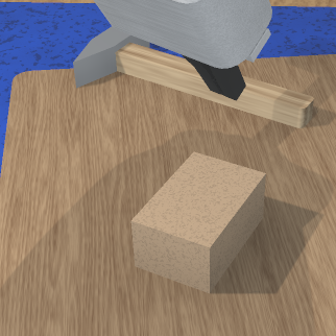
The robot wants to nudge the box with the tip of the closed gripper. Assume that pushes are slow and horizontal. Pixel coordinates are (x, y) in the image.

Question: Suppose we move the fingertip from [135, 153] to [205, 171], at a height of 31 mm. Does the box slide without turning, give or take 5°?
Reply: No

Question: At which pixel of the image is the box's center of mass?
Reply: [201, 219]

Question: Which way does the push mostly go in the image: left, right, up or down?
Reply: right
